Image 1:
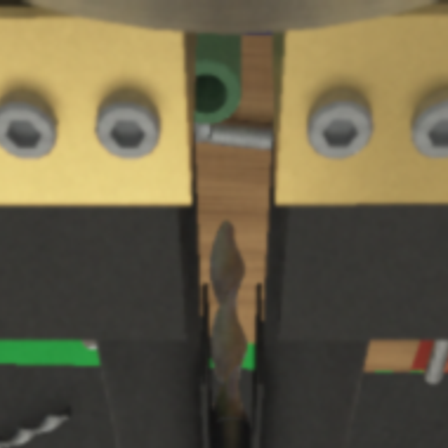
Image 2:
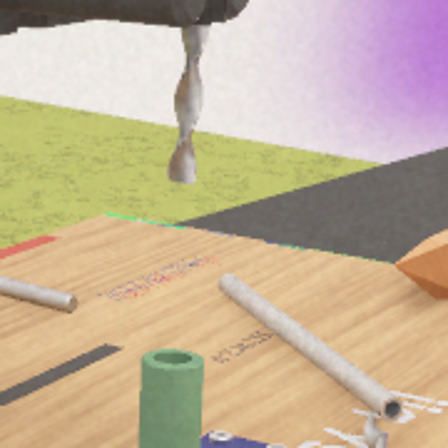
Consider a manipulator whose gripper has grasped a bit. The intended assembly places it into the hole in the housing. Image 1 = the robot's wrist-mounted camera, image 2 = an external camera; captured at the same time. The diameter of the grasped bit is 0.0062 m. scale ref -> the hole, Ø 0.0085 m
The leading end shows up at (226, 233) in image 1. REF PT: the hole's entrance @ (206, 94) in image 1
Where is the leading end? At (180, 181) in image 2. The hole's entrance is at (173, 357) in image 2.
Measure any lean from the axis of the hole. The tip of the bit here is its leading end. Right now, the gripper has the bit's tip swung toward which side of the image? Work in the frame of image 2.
Left
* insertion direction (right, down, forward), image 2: [-0.05, 0.96, 0.29]
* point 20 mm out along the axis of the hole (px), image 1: (204, 169)
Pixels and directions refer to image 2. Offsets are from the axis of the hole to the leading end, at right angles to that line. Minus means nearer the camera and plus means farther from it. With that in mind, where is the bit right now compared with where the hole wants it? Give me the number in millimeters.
+5 mm
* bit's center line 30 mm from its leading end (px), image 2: (194, 40)
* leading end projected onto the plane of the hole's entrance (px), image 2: (173, 350)
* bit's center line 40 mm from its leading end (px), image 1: (230, 436)
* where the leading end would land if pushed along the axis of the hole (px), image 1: (228, 83)
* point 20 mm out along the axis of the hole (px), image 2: (176, 268)
